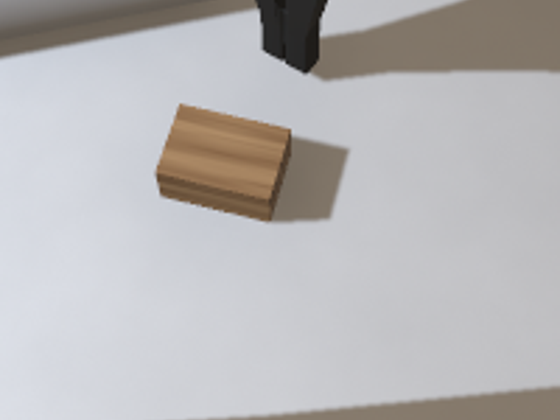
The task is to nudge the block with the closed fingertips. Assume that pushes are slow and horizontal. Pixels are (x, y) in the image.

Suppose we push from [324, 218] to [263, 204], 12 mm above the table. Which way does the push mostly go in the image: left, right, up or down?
left

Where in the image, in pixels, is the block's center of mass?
[225, 163]

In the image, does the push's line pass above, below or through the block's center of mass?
Below it

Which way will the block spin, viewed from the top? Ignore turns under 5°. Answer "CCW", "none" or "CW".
CW
